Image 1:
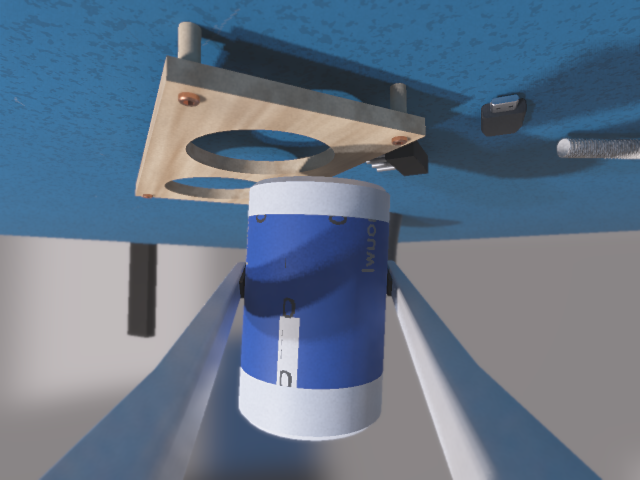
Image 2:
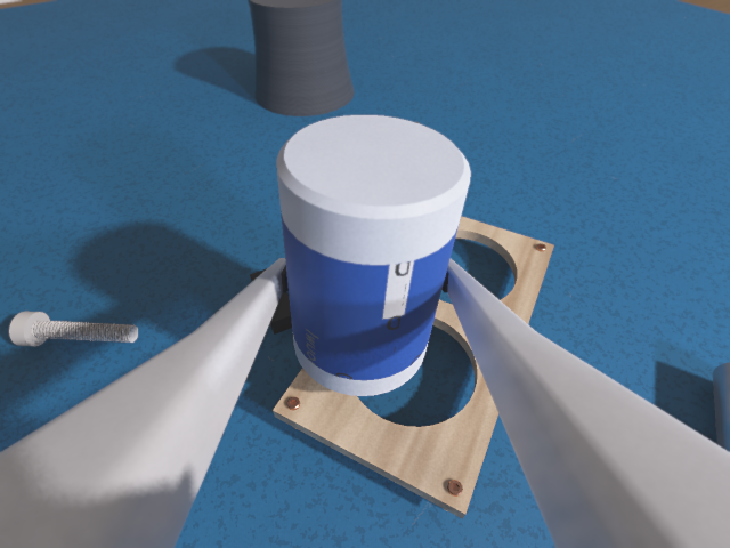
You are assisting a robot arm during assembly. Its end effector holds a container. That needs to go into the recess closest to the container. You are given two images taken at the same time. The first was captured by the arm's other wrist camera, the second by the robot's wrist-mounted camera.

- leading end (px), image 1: (320, 188)
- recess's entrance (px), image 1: (262, 156)
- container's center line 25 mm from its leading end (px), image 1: (317, 258)
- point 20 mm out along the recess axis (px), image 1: (262, 212)
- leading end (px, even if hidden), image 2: (360, 340)
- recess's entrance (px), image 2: (411, 363)
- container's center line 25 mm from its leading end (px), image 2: (363, 295)
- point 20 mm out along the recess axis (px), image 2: (416, 334)
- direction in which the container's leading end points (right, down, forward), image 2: [-0.06, 0.72, 0.70]
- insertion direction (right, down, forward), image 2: [0.00, 0.68, 0.73]
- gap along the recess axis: 11.0 mm
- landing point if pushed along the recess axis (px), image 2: (360, 355)
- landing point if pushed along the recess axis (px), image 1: (319, 158)
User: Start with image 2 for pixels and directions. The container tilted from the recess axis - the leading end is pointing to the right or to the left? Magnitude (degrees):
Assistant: 3° left
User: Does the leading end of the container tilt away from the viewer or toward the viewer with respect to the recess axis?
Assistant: toward
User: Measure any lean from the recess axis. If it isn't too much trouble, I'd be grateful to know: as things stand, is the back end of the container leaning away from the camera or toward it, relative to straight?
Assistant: Away
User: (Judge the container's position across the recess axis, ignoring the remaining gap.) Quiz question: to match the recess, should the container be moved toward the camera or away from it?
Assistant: Toward it
